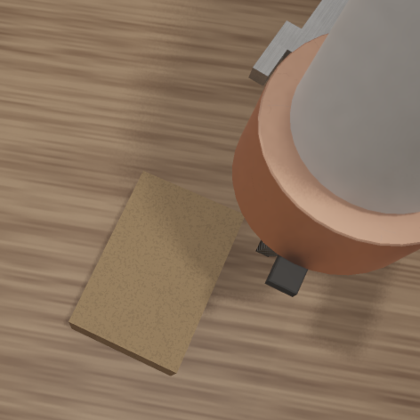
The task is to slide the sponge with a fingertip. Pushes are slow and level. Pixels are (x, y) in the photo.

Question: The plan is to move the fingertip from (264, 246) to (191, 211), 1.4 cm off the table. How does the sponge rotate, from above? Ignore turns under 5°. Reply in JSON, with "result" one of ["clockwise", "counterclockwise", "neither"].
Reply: {"result": "counterclockwise"}
